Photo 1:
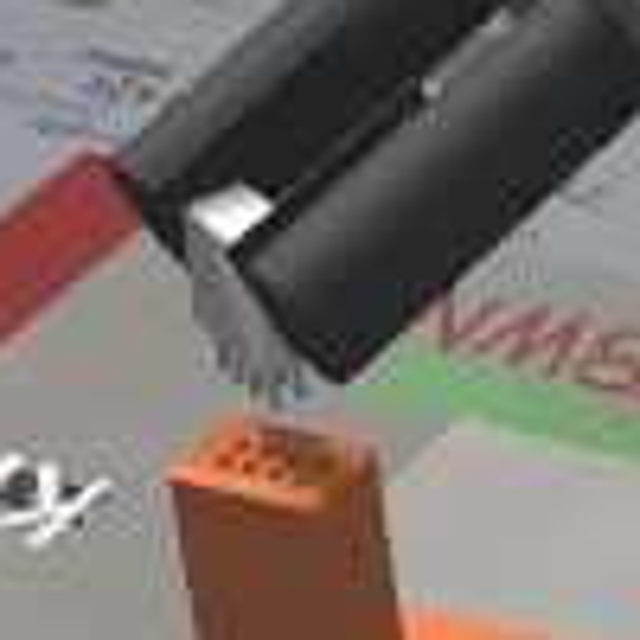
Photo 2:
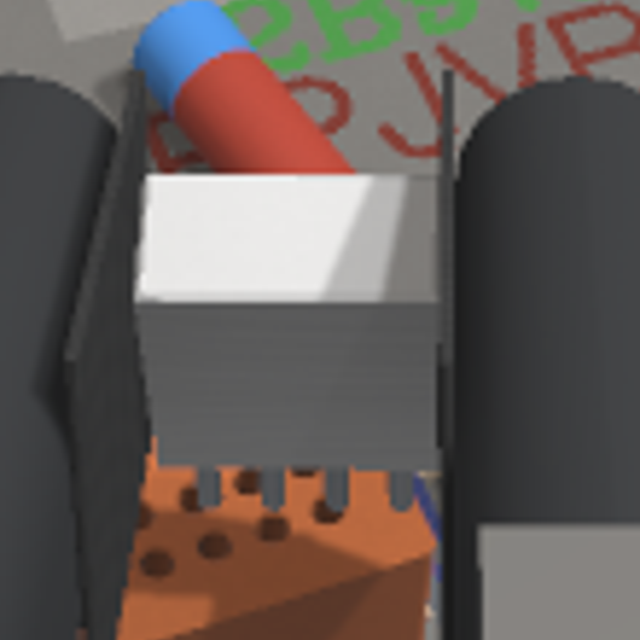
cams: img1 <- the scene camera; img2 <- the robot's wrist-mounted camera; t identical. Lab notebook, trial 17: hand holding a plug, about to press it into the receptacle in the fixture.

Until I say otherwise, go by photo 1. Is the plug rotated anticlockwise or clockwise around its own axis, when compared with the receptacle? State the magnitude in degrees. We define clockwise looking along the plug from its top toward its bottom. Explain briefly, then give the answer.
Across its bottom, its midline runs from [244, 389] to [279, 374]
Matched to the receptacle, that would run from [250, 392] to [273, 371]
So it's rolled about 24° clockwise
So: clockwise, 24°
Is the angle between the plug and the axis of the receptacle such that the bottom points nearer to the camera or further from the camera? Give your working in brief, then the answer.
If it were straight, the plug would be seen about 58° from end-on
It's seen about 56° from end-on
Its top leans 58 - 56 = 2° nearer to the camera, so its bottom points further from the camera
So: further
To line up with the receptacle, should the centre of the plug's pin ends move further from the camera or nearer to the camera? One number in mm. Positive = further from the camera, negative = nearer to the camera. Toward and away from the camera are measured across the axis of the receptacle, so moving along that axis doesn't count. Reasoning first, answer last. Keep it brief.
Photo 1: bottom at [262, 381], receptacle at [272, 462]
Photo 2: bottom at [306, 474], receptacle at [231, 511]
Let g be the gap along the axis, d the offset away from photo 1's camera, and s the offset to the right in photo 1
s ≈ 0.3 mm
In photo 1 it looks 9.2 mm out along the axis: 0.84 g + 0.54 d = 9.2
In photo 2 it looks 4.1 mm across the axis (right is positive): 0.87 d - 0.5 s = 4.1
Solving: g = 7.8 mm, d = 4.9 mm
So: -4.9
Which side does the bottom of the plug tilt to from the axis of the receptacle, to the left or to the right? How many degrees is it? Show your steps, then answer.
Bottom at [262, 381]
20 mm back along its center line: [250, 235]
If it were straight, that would be at [238, 232]
The difference has a component of 10.8 px to the right
At about 8.96 px/mm, that's 10.8 / 8.96 = 1.2 mm
Its top leans asin(1.2 / 20) = 3° that way, so its bottom points to the left
So: left, 3°
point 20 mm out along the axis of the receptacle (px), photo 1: [248, 313]
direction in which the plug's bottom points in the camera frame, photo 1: [0.01, 0.88, 0.47]
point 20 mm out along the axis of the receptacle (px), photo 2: [236, 301]
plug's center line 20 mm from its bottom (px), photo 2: [291, 257]
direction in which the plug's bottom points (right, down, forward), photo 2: [0.01, 0.74, 0.68]
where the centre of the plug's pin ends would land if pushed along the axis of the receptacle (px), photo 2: [302, 551]
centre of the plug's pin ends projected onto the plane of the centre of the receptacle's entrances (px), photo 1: [270, 439]
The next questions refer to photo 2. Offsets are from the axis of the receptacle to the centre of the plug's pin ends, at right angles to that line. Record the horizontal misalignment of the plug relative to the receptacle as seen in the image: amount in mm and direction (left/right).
4.1 mm right
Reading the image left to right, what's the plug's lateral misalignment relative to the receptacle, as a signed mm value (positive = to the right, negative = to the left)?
+4.1 mm
